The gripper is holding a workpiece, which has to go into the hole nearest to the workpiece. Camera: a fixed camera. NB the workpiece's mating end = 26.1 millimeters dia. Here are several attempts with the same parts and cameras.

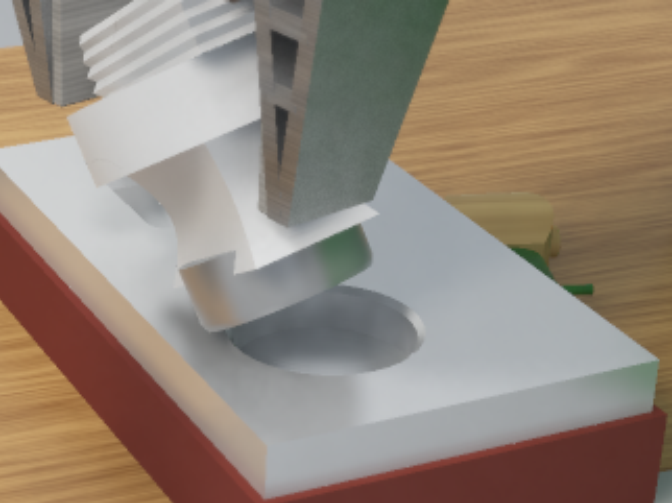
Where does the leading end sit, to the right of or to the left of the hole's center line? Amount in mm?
left, 5.2 mm
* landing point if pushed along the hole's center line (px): [287, 340]
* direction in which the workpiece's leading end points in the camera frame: [0.39, 0.91, 0.12]

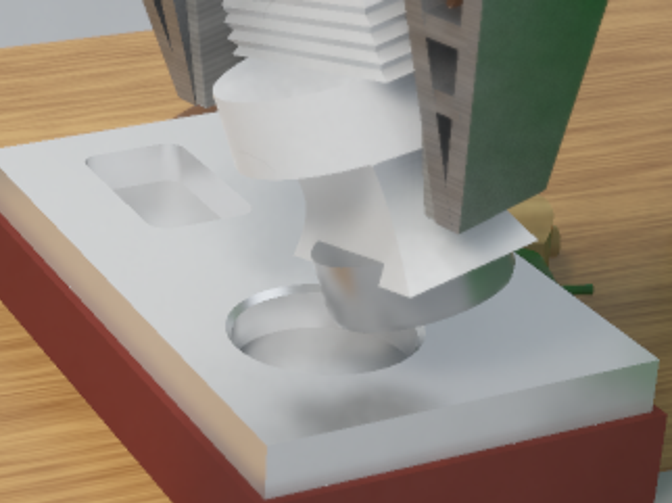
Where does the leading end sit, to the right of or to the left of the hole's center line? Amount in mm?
right, 13.3 mm
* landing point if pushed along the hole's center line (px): [416, 370]
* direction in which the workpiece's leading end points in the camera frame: [0.32, 0.88, 0.36]

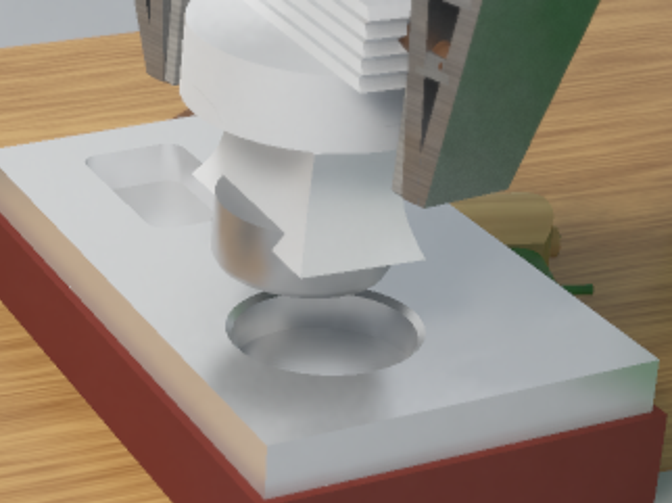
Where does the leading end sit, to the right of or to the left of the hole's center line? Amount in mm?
left, 4.1 mm
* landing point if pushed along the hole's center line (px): [297, 315]
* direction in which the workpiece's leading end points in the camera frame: [-0.04, 0.84, 0.54]
